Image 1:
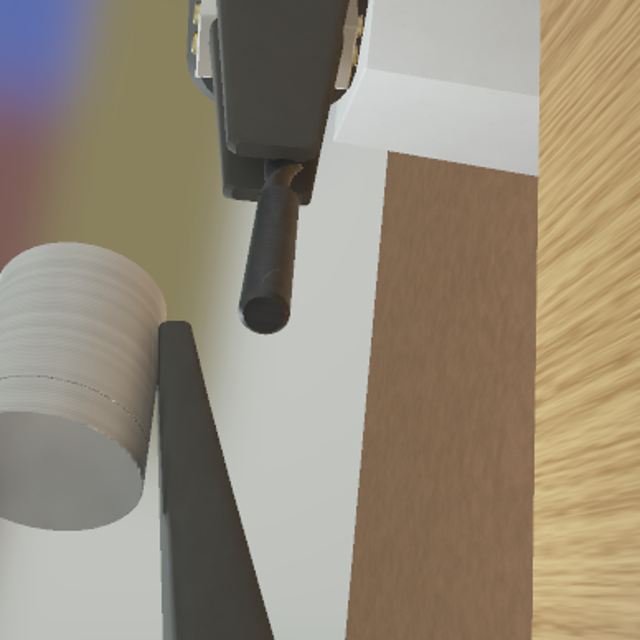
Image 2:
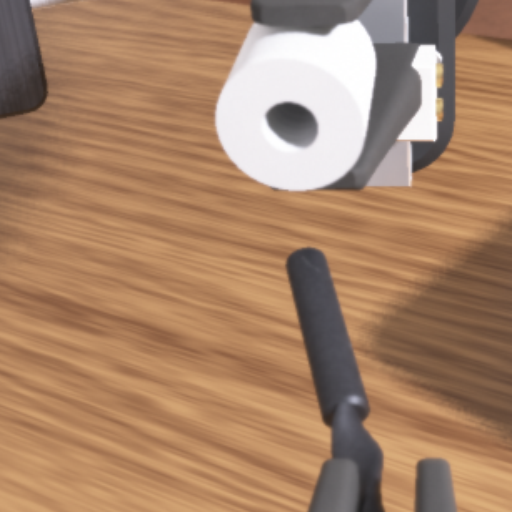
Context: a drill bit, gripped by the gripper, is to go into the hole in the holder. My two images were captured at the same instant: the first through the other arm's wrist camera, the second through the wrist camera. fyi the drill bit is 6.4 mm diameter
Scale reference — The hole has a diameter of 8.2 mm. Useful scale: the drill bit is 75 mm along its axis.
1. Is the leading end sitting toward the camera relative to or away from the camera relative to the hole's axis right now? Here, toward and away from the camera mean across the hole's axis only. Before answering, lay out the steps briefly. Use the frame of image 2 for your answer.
Image 2: leading end at [305, 260], hole at [290, 127]
Image 1: leading end at [263, 314], hole at [80, 305]
Let g be the gap along the axis, d the offset away from image 2's camera, and s the offset to the right in image 2
s ≈ 6.9 mm
In image 2 it looks 19.4 mm out along the axis: 0.48 g + 0.88 d - 0.04 s = 19.4
In image 1 it looks 3.8 mm out along the axis: 0.75 g + 0.31 d - 0.59 s = 3.8
Solving: g = 1.6 mm, d = 21.5 mm
Answer: Away

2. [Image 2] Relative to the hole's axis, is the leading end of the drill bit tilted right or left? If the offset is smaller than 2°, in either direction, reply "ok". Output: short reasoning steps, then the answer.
Leading end at [305, 260]
30 mm back along its center line: [341, 397]
If it were straight, that would be at [277, 391]
The difference has a component of 64.2 px right
At about 7.56 px/mm, that's 64.2 / 7.56 = 8.5 mm
Its rear end leans asin(8.5 / 30) = 16° that way, so its leading end points left
Answer: Left
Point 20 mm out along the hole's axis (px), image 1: [104, 200]
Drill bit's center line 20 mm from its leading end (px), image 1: [273, 241]
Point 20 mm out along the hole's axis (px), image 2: [269, 198]
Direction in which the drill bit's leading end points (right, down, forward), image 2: [-0.28, -0.61, 0.74]
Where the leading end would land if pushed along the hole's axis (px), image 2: [306, 254]
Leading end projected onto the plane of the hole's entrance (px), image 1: [263, 325]
